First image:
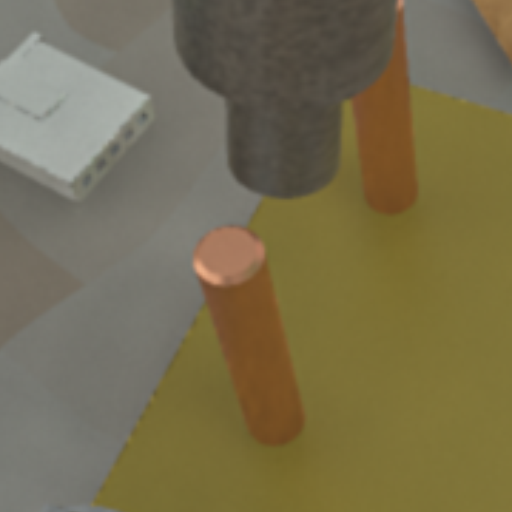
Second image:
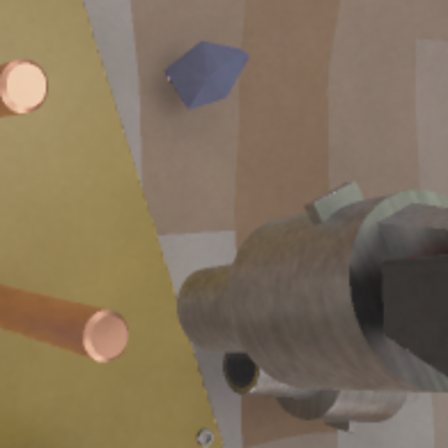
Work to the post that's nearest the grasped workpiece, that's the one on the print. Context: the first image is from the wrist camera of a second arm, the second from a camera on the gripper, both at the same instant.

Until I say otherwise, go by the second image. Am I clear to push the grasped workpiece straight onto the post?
Not yet. Swing the grasped workpiece's tail end 10 degrees down in the image and 3 degrees away from the camera, pivoting on its leading end. Shift the grasped workpiece 8.8 mm down in the image and 5.0 mm toward the camera. Then guide it straight on.
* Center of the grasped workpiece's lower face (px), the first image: (283, 159)
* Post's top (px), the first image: (227, 251)
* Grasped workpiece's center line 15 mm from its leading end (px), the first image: (284, 68)
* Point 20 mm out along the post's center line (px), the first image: (202, 163)
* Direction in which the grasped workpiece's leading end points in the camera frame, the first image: [-0.10, 0.62, 0.78]
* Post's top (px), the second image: (109, 336)
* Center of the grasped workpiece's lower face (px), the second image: (212, 309)
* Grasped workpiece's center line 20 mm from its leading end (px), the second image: (300, 301)
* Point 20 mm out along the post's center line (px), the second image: (177, 356)
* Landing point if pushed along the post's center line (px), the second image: (142, 296)
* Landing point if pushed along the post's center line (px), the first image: (301, 246)
